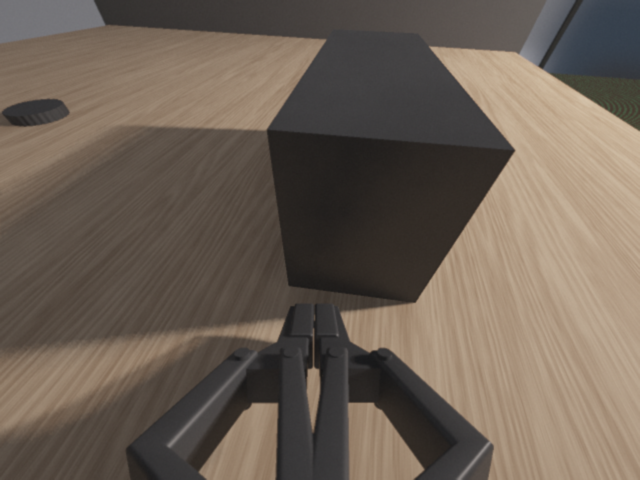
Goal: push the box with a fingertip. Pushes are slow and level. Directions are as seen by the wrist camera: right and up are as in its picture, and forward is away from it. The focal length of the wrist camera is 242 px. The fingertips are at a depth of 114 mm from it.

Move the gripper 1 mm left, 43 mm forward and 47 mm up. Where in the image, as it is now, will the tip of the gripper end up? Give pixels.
(313, 224)

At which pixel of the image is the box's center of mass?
(365, 135)

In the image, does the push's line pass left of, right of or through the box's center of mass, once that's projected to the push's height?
Left of it

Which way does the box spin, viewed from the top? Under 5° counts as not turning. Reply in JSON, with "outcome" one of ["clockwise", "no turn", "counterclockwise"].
{"outcome": "clockwise"}
